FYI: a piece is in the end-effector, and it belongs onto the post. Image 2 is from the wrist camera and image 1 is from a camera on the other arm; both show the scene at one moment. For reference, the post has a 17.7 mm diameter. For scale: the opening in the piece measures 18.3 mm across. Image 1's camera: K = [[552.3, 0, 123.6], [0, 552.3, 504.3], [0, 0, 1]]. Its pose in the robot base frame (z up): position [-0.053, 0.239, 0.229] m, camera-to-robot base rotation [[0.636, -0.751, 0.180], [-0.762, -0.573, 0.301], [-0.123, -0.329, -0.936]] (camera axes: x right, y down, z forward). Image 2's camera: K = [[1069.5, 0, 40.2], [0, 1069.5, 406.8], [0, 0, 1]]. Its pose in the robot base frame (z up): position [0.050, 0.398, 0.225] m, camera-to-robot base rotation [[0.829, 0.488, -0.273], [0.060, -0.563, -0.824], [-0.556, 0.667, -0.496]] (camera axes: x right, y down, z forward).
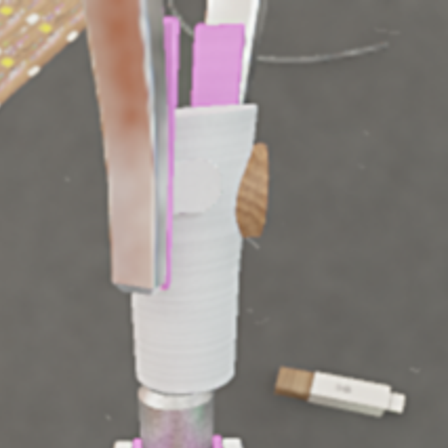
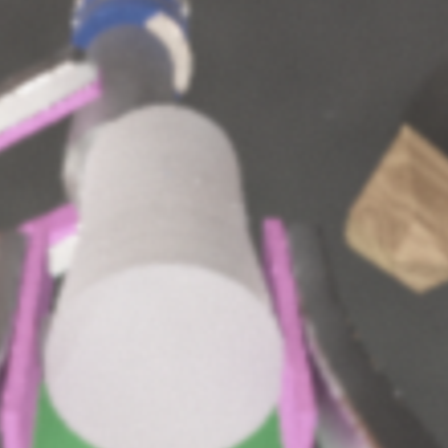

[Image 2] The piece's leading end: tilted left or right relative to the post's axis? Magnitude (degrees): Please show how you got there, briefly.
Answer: Leading end at [160, 179]
50 mm back along its center line: [163, 364]
If it were straight, that would be at [163, 365]
The difference has a component of 0.2 px right
At about 8.95 px/mm, that's 0.2 / 8.95 = 0.0 mm
Its tail end leans asin(0.0 / 50) = 0° that way
So: 0 degrees

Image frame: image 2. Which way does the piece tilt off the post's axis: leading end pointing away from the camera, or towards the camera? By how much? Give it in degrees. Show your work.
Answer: If it were straight, the piece would be seen about 24° from end-on
It's seen about 24° from end-on
Its tail end leans 24 - 24 = 0°
So: 0 degrees

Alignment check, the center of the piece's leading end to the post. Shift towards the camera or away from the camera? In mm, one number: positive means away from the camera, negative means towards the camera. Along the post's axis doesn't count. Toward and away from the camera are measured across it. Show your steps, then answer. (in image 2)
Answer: Image 2: leading end at [160, 179], post at [121, 182]
Image 1: leading end at [185, 372], post at [175, 383]
Let g be the gap along the axis, d the offset away from image 2's camera, and s the offset to the right in image 2
s ≈ 5.8 mm
In image 2 it looks -0.6 mm out along the axis: 0.41 g + 0.91 d - 0.04 s = -0.6
In image 1 it looks 2.5 mm out along the axis: 0.9 g - 0.2 d + 0.38 s = 2.5
Solving: g = 0.2 mm, d = -0.5 mm
So: 0.5

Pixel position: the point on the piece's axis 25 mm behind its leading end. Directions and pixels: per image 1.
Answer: [183, 262]

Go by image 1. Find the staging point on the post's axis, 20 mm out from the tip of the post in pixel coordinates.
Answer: [174, 296]

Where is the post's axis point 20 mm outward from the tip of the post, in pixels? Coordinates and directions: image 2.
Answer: [118, 244]

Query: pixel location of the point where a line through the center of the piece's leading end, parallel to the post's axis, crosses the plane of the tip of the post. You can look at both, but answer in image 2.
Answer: [160, 179]

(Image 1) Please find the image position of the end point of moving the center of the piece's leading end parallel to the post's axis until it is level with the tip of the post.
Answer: [185, 373]

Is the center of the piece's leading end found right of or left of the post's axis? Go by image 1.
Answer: Right

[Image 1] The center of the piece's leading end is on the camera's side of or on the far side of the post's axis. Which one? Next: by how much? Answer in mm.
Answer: 5.5 mm to the far side

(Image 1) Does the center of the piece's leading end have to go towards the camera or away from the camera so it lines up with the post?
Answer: Towards
